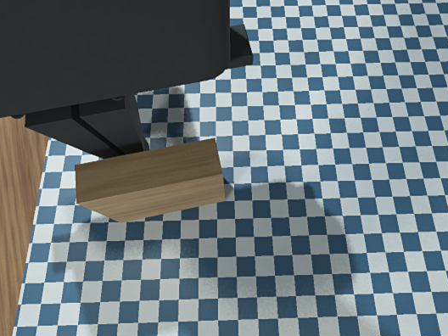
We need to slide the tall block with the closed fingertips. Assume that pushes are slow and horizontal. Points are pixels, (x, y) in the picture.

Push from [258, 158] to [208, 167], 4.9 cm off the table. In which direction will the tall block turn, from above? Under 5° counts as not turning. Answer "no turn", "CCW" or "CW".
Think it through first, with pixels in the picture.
In the picture, it goes mostly left.
The center of mass is at [161, 185]. Projected to the push's height, it's at [153, 176].
The push's line passes through the center of mass.
Pushing left, through the center of mass, slides it with almost no turn.
Answer: no turn
